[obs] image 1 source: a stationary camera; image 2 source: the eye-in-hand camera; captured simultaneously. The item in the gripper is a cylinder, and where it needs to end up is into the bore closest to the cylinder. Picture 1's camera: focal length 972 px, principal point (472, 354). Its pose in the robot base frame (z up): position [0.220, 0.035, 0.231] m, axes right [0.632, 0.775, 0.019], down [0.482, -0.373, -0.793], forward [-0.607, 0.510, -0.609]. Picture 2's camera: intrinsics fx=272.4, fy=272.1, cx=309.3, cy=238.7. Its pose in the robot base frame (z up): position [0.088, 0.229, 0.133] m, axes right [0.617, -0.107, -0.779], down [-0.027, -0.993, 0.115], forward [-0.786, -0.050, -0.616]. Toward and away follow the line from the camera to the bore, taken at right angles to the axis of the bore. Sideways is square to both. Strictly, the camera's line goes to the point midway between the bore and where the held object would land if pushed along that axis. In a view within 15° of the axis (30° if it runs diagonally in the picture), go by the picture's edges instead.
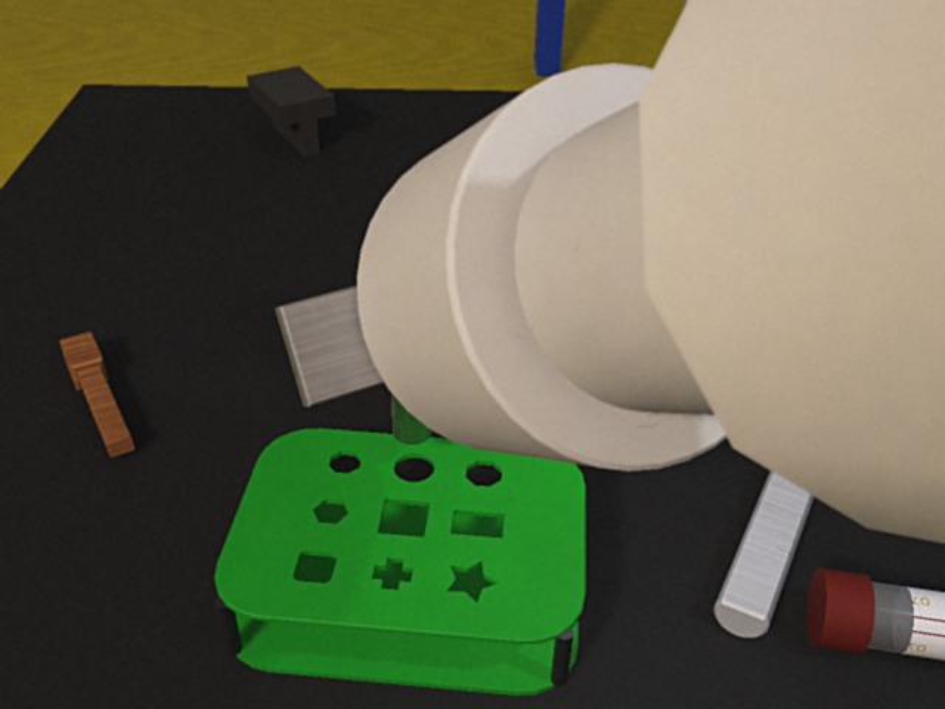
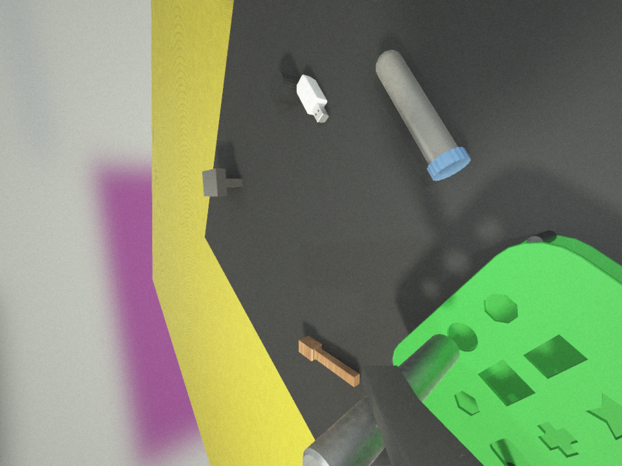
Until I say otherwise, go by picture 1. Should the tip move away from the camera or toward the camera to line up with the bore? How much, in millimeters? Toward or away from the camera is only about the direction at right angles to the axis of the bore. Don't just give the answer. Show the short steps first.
Picture 1: tip at (412, 432), bore at (414, 467)
Picture 2: tip at (444, 347), bore at (461, 337)
Let g be the gap along the axis, d the offset away from picture 1's camera, and s the offset to the right in picture 1
s ≈ -0.4 mm
In picture 1 it looks 11.2 mm out along the axis: 0.72 g + 0.7 d = 11.2
In picture 2 it looks -0.8 mm across the axis (down is positive): -0.99 d - 0.15 s = -0.8
Solving: g = 14.7 mm, d = 0.9 mm
So: 0.9 mm toward
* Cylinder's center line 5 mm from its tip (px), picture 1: (412, 421)
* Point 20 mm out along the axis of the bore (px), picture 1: (413, 422)
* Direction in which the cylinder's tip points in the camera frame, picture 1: [-0.05, 0.74, 0.67]
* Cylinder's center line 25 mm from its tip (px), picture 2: (418, 374)
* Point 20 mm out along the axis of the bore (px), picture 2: (441, 353)
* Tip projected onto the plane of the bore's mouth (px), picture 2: (459, 336)
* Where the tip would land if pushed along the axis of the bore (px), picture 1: (413, 465)

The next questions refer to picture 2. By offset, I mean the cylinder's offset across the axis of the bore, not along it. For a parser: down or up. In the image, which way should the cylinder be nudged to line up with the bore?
down

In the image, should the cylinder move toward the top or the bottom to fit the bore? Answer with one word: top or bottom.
bottom
